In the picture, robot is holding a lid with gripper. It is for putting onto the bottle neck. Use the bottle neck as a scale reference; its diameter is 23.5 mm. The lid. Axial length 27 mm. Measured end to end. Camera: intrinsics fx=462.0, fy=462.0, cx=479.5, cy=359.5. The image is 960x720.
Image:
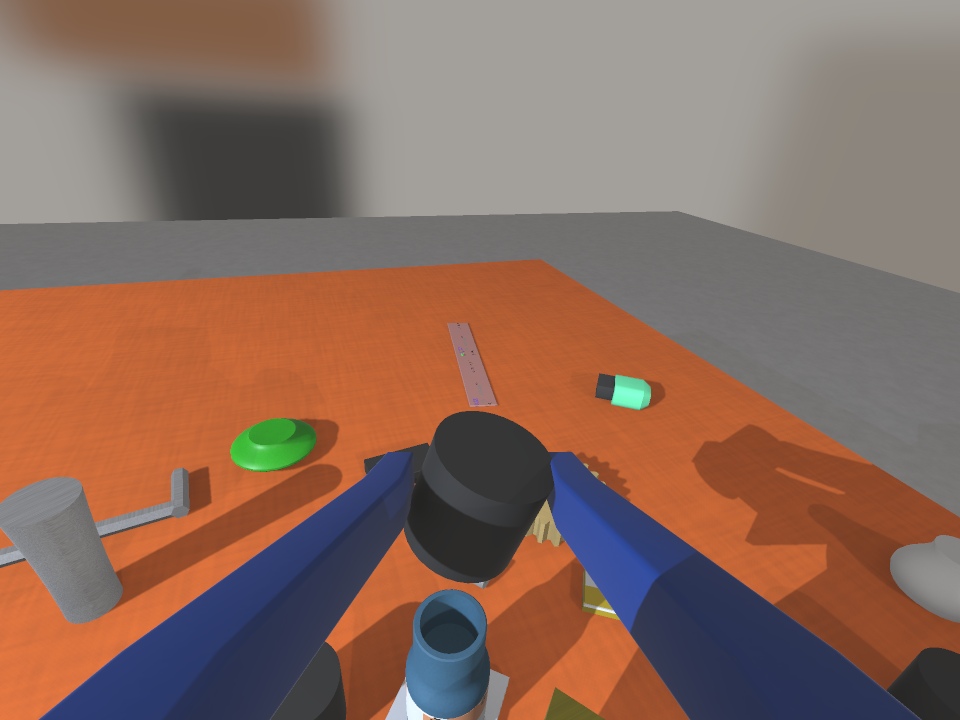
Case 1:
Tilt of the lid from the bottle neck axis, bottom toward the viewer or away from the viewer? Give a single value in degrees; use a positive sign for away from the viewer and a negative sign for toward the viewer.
1.0
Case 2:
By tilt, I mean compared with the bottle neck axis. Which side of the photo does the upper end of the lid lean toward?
The right.
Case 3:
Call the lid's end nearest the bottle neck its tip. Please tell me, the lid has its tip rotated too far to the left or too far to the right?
Too far to the left.
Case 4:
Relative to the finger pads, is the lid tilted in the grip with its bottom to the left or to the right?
left
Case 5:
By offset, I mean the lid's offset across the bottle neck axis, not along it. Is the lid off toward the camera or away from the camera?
toward the camera
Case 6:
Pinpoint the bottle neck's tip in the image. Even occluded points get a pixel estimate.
x=450, y=622
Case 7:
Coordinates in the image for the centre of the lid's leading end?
x=459, y=529
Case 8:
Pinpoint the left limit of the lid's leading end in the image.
x=403, y=516
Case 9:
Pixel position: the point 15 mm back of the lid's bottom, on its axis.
x=478, y=489
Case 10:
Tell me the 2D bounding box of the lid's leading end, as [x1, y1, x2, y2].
[403, 485, 512, 583]
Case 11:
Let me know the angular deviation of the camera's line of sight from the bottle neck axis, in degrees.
31.6
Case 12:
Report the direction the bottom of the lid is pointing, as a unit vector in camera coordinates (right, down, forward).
[-0.33, 0.82, 0.47]
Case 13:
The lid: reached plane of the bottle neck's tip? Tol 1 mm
no
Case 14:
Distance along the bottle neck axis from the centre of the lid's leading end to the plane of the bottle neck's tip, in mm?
48.8 mm
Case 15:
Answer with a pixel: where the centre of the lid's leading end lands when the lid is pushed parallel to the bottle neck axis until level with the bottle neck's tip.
x=453, y=641
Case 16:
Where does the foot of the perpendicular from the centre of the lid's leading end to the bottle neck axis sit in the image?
x=455, y=511
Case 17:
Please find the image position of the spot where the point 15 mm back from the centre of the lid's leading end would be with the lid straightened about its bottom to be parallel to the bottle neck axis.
x=461, y=486
